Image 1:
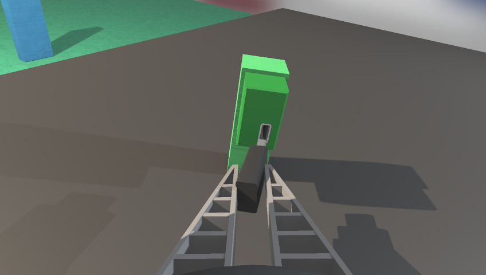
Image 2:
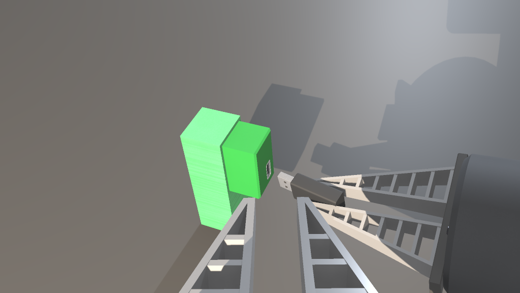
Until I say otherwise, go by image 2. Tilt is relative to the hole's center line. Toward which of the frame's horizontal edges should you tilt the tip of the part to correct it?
Toward the bottom edge

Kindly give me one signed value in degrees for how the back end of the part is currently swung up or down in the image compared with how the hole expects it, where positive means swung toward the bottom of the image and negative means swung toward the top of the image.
+8°

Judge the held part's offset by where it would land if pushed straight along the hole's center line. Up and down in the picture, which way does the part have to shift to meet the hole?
Up

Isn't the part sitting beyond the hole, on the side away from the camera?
Yes

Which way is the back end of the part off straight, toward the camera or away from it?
Toward the camera, by 10°.

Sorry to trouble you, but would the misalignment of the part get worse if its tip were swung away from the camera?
Yes

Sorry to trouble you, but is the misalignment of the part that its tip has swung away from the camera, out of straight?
Yes

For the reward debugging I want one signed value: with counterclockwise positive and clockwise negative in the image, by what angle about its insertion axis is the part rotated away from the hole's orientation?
10°

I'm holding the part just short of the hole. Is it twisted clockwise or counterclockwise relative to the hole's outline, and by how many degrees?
Counterclockwise, 10 degrees.

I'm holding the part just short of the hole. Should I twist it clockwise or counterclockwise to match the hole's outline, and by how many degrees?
Clockwise, 10 degrees.
